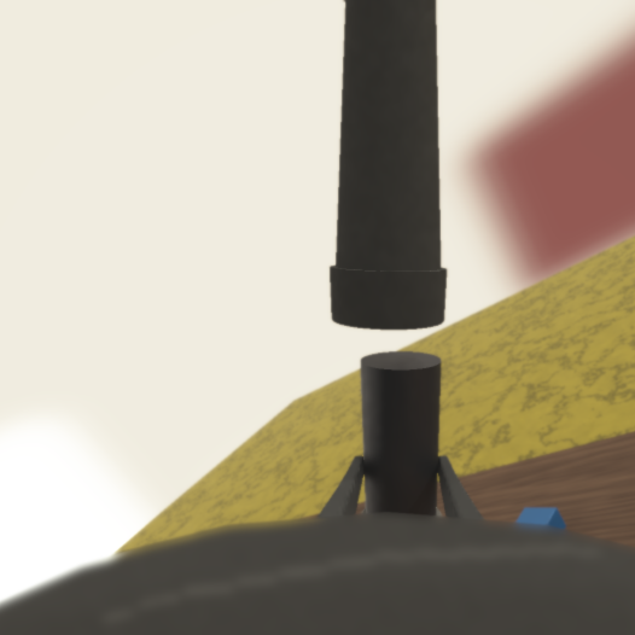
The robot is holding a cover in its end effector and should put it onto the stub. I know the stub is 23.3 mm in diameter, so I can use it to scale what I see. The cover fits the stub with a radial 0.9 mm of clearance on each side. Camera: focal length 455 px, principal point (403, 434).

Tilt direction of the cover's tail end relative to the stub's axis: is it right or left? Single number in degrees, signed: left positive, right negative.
-1
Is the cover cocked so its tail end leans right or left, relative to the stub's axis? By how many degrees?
right, 1 degree
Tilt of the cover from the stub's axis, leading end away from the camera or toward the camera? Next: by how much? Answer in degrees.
away, 1 degree
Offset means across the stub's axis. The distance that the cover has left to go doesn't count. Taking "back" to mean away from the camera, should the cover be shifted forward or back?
back
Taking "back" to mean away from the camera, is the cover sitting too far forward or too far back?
too far forward
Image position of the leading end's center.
(388, 319)
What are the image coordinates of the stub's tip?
(400, 359)
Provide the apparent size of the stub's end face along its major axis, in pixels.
81 px
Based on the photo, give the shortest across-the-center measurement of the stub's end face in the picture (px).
19 px
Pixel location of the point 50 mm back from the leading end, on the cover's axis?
(390, 93)
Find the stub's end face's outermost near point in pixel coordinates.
(401, 369)
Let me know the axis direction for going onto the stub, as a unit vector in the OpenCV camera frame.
[0.00, 0.92, 0.38]
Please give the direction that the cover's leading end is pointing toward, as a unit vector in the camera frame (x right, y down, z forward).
[-0.02, 0.92, 0.40]
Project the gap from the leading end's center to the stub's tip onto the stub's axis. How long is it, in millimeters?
12 mm
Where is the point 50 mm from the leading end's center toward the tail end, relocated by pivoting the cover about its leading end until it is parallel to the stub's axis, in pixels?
(385, 95)
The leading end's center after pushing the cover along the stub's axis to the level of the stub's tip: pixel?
(388, 362)
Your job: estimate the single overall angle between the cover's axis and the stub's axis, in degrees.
2 degrees
